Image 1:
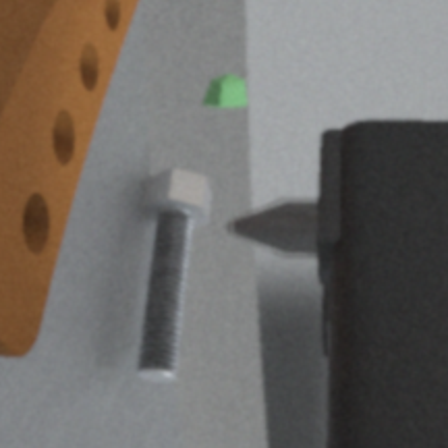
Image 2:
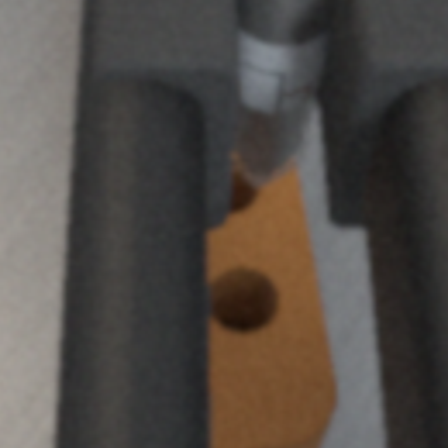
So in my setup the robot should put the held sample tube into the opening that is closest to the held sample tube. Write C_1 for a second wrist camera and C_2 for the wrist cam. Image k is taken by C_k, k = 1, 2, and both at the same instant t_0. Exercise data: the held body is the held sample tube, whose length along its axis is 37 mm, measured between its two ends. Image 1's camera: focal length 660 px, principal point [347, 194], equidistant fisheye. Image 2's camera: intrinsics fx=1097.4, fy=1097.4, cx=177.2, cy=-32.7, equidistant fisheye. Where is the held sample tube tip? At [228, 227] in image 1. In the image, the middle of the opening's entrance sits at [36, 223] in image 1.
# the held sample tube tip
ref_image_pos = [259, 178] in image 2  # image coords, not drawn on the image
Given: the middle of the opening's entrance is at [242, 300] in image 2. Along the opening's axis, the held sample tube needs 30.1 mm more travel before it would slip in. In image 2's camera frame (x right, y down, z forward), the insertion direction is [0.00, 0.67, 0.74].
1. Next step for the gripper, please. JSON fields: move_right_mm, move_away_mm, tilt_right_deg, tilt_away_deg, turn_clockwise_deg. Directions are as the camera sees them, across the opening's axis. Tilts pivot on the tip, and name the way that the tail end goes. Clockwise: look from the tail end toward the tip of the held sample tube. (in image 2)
{"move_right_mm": -0.2, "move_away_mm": 0.0, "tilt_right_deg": 0, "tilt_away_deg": 0, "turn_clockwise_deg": 0}
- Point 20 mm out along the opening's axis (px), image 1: [160, 225]
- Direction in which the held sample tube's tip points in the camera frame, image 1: [-1.00, 0.00, 0.00]
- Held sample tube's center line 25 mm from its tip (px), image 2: [278, 26]
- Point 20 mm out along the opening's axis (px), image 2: [252, 225]
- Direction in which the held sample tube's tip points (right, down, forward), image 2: [-0.01, 0.67, 0.74]
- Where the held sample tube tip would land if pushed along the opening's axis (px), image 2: [244, 300]
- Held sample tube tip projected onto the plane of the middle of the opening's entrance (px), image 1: [37, 224]
